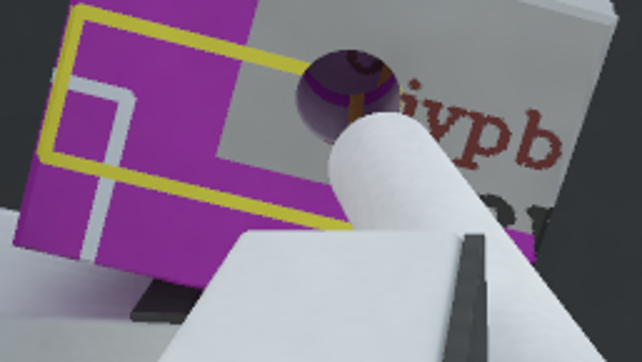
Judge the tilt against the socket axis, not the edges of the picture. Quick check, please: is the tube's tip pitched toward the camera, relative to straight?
No

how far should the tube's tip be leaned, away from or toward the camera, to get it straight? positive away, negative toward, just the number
-4.8°

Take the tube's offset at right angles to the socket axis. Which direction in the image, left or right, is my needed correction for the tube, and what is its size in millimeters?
Left, 2.5 mm

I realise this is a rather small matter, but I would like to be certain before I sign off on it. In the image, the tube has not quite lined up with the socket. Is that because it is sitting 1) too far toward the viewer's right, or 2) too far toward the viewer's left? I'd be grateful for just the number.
1

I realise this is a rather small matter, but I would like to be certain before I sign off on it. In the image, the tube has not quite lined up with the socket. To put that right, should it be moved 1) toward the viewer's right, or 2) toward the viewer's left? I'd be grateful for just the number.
2

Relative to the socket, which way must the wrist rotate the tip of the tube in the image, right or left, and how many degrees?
Right, 11.6 degrees

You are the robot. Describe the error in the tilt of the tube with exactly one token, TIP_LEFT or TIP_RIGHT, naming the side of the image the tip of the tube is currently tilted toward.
TIP_LEFT
